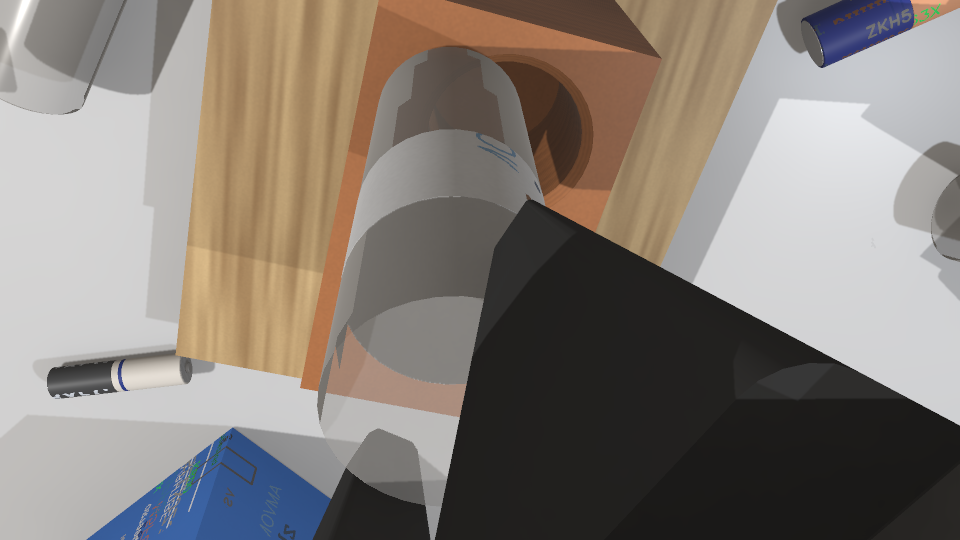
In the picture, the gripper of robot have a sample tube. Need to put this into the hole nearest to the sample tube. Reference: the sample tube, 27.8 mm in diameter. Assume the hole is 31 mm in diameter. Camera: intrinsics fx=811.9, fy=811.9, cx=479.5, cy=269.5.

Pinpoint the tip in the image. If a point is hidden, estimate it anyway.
(449, 116)

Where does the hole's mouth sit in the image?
(505, 141)

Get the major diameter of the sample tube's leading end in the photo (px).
129 px

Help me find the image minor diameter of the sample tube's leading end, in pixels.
122 px

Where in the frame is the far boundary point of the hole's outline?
(511, 211)

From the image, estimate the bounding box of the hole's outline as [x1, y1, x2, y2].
[427, 65, 583, 211]

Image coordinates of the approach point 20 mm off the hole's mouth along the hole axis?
(512, 184)

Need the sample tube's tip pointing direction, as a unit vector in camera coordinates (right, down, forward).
[-0.04, -0.51, 0.86]

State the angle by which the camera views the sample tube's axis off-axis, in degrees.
19.9°

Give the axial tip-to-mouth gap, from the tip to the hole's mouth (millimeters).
0.2 mm

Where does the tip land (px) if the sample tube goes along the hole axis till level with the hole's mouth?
(449, 116)

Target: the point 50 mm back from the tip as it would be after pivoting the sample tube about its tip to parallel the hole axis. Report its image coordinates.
(451, 239)

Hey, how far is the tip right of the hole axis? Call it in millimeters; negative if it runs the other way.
-10.4

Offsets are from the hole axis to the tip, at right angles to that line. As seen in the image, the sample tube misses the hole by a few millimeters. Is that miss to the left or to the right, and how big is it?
To the left, 10.4 mm

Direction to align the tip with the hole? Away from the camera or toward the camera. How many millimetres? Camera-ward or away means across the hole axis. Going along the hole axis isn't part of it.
away, 6.3 mm

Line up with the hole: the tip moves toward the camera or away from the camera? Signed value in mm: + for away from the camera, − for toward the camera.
+6.3
